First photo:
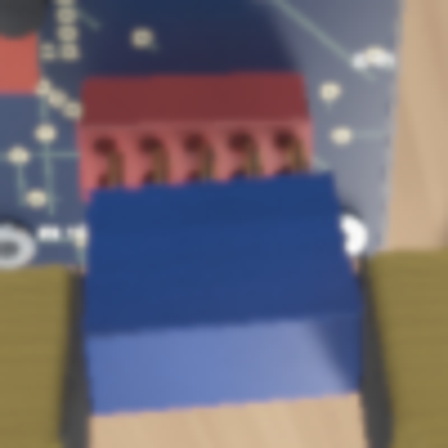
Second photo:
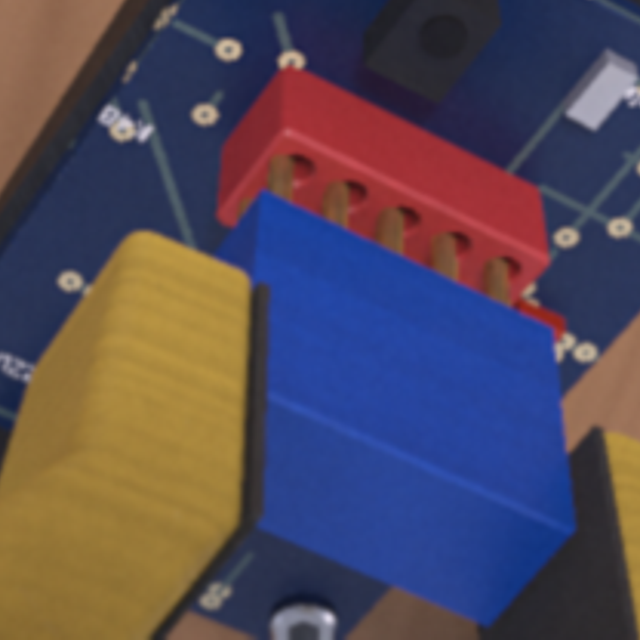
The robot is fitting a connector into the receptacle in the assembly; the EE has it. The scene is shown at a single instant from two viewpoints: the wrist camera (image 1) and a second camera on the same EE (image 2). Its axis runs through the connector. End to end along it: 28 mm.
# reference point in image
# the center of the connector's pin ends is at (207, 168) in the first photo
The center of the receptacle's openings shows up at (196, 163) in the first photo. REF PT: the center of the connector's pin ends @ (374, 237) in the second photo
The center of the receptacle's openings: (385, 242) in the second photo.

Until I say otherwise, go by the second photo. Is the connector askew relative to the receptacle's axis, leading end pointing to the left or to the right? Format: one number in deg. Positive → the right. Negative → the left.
1.5
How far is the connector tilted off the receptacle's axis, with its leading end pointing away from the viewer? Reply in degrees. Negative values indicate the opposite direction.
1.2
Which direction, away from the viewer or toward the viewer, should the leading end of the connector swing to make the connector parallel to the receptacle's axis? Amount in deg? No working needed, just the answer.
toward, 1.2 degrees
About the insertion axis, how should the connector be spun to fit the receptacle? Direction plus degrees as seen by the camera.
CW 1.5°
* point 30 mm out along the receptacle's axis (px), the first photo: (203, 380)
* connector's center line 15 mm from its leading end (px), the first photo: (216, 266)
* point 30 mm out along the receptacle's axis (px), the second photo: (396, 546)
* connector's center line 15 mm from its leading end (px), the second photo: (372, 373)
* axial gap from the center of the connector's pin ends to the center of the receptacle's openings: 0.05 cm
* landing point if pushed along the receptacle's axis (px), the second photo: (373, 233)
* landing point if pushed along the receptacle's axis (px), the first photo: (207, 165)
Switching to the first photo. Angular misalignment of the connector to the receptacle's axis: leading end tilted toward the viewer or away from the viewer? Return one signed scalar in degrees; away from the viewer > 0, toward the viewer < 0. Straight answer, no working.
-0.1
